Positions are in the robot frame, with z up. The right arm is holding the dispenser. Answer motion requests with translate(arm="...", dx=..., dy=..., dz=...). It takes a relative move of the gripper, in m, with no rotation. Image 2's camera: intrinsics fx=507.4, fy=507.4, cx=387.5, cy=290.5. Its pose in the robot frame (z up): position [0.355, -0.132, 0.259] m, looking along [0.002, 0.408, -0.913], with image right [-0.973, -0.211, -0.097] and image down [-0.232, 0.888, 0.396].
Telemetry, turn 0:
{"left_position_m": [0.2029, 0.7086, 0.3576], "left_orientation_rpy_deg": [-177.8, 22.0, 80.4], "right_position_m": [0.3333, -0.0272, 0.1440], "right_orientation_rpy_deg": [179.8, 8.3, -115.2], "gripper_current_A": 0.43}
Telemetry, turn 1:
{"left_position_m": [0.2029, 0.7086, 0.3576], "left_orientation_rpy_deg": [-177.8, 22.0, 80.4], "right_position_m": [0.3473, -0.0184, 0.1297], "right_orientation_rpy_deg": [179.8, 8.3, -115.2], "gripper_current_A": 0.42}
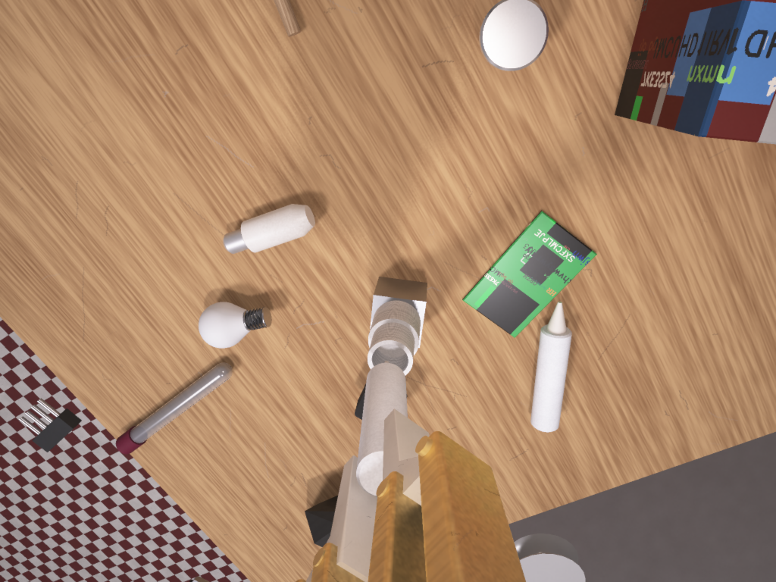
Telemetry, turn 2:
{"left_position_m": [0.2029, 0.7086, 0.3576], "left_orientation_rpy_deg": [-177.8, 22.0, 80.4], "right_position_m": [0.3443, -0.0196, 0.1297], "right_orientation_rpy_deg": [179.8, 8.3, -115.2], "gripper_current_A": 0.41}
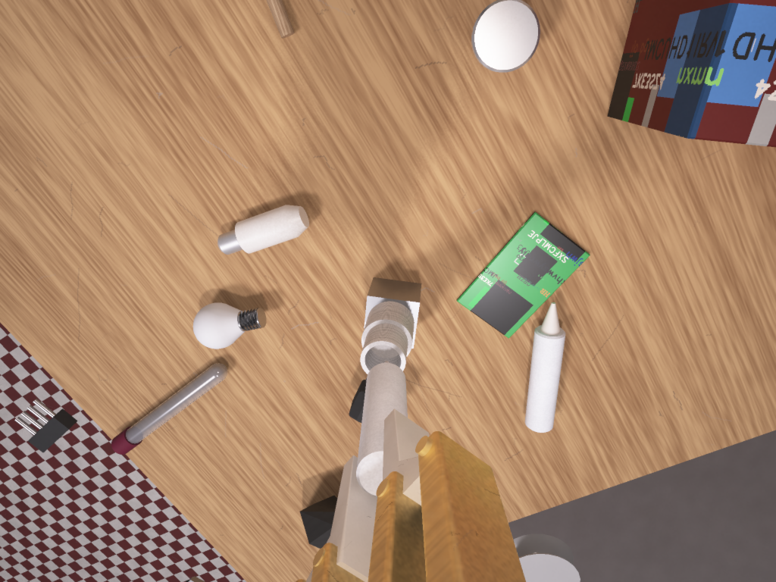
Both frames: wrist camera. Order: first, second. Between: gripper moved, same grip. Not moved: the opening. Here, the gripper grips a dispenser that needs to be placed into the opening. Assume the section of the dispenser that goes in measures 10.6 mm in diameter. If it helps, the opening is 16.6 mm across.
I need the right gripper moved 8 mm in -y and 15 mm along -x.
translate(arm="right", dx=-0.0150, dy=-0.0080, dz=0.0000)

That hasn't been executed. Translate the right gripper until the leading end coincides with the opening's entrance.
translate(arm="right", dx=0.0018, dy=0.0011, dz=-0.0025)

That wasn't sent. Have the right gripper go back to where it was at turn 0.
translate(arm="right", dx=-0.0110, dy=-0.0076, dz=0.0143)

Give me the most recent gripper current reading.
0.41 A
